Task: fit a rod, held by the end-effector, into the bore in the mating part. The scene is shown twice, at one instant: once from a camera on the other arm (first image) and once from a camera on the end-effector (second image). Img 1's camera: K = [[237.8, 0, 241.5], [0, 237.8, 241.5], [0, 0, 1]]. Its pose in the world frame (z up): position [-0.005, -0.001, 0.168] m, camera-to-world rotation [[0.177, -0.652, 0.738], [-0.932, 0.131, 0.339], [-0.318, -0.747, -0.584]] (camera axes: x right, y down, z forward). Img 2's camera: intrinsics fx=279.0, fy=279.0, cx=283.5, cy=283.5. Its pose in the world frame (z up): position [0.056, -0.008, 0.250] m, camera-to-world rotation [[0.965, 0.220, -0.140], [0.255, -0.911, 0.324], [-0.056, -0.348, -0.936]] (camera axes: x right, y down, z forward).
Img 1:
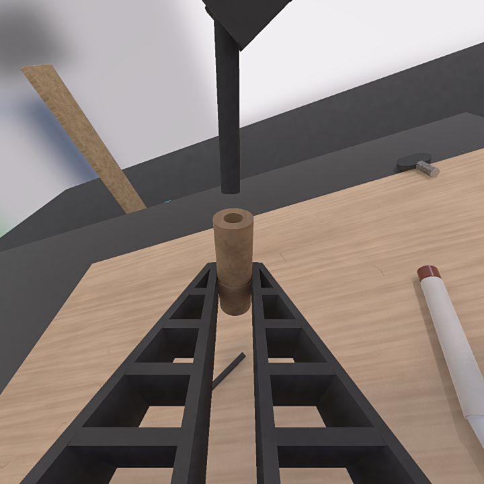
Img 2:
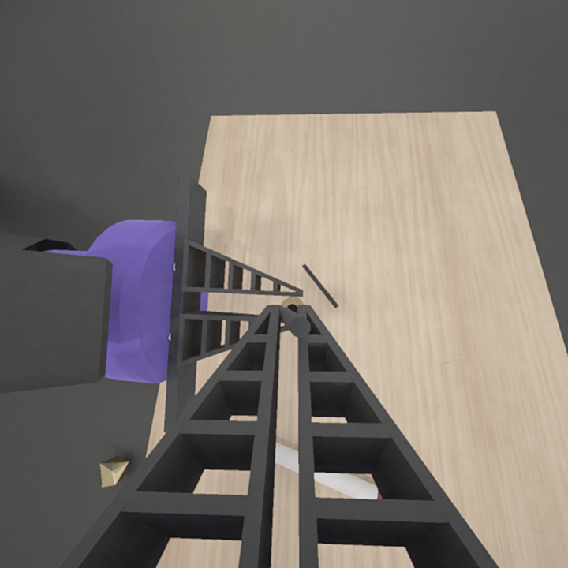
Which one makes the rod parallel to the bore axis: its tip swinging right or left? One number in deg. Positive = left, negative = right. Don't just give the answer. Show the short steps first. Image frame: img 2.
Tip at (279, 310)
50 mm back along its center line: (299, 326)
If it were straight, that would be at (264, 325)
The difference has a component of 34.5 px right
At about 4.81 px/mm, that's 34.5 / 4.81 = 7.2 mm
Its tail end leans asin(7.2 / 50) = 8° that way, so its tip points left
=> -8
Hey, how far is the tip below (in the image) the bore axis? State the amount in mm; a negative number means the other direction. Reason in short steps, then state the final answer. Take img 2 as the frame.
Tip at (279, 310), bore at (292, 310)
Gap along the axis ≈ 9.6 mm
Pushed straight in, it lands at (280, 308)
Its miss has a component of 1.2 px up in the image
Scale that way ≈ 2.39 px/mm
Offset = 1.2 / 2.39 = 0.5 mm
=> -0.5
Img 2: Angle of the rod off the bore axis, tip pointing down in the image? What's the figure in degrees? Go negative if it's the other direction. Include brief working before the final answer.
Tip at (279, 310)
50 mm back along its center line: (299, 326)
If it were straight, that would be at (264, 325)
The difference has a component of 1.4 px down in the image
At about 4.84 px/mm, that's 1.4 / 4.84 = 0.3 mm
Its tail end leans asin(0.3 / 50) = 0° that way
=> 0
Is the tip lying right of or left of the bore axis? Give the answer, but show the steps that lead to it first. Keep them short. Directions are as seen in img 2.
Tip at (279, 310), bore at (292, 310)
Gap along the axis ≈ 9.6 mm
Pushed straight in, it lands at (280, 308)
Its miss has a component of 11.4 px left
Scale that way ≈ 2.38 px/mm
Offset = 11.4 / 2.38 = 4.8 mm
=> left
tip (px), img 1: (230, 191)
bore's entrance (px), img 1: (233, 218)
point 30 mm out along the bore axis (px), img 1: (229, 79)
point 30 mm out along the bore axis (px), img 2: (290, 315)
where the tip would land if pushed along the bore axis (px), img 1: (231, 227)
